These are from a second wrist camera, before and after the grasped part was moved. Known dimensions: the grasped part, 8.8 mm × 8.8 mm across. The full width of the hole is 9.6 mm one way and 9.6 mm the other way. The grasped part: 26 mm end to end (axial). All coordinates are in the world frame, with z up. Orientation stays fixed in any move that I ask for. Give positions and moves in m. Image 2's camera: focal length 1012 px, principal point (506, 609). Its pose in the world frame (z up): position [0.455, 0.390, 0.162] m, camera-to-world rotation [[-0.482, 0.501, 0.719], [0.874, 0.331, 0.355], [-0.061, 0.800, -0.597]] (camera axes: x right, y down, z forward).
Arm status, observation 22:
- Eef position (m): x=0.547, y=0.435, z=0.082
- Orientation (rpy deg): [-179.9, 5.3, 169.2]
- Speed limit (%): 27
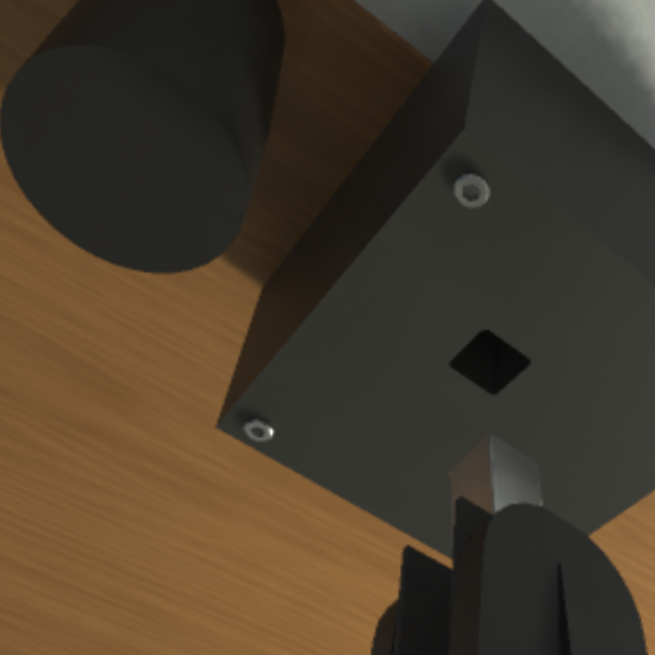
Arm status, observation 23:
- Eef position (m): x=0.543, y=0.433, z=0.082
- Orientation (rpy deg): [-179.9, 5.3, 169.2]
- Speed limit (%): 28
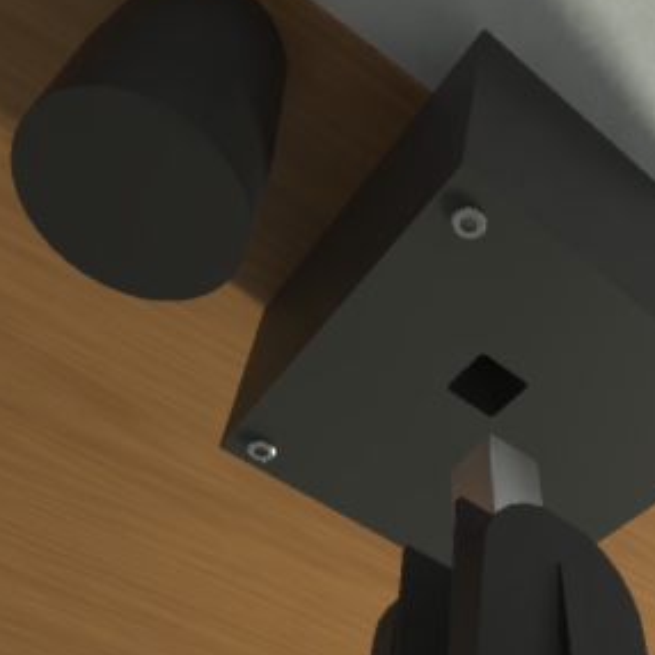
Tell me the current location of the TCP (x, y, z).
x=0.543, y=0.433, z=0.082
